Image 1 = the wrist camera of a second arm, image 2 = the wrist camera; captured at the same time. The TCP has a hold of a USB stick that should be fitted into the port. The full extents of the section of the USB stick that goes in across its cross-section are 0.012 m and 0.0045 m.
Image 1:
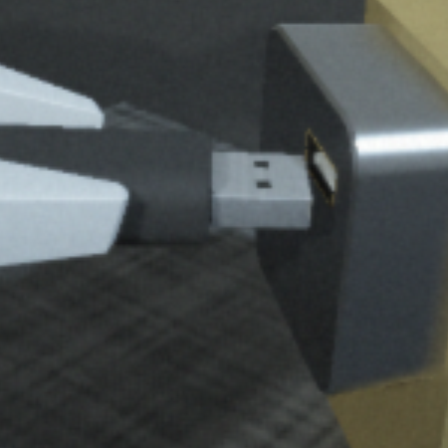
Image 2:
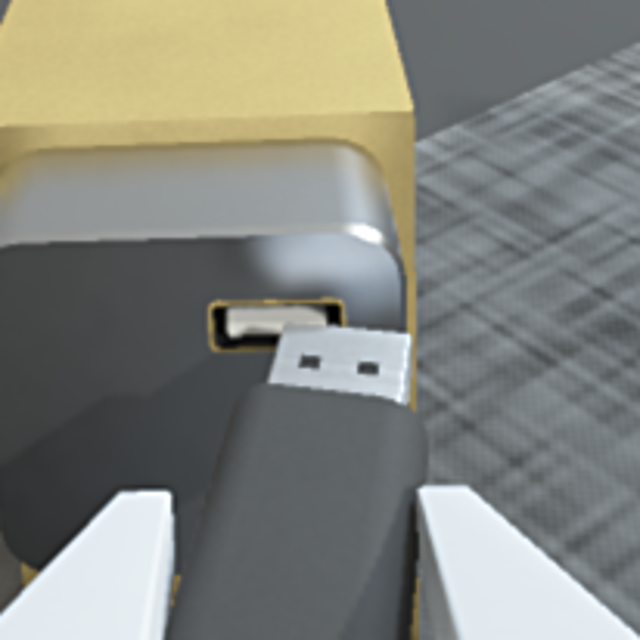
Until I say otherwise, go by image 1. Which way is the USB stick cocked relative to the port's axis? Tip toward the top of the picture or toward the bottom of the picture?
down

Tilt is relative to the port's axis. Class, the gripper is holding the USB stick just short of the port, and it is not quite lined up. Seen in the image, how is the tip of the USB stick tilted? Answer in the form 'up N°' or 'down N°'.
down 6°

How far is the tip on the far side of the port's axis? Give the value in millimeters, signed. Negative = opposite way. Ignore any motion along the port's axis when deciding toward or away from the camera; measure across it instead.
-6.0

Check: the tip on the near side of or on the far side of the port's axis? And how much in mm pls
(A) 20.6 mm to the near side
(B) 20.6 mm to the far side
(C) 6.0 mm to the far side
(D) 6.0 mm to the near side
D

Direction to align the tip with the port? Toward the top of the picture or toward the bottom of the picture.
up

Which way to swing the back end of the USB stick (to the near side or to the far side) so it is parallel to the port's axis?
near side

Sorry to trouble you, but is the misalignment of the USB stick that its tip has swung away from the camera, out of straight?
No
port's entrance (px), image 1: [320, 167]
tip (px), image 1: [306, 190]
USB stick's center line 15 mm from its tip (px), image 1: [184, 187]
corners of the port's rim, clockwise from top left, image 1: [308, 130], [336, 172], [332, 207], [305, 163]
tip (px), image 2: [347, 346]
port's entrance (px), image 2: [276, 325]
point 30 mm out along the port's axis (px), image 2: [287, 576]
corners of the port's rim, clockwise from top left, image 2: [210, 305], [341, 301], [342, 346], [214, 349]
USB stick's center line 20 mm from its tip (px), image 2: [316, 502]
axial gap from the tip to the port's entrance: 3.8 mm
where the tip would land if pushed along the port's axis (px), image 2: [344, 320]
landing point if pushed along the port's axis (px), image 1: [335, 188]
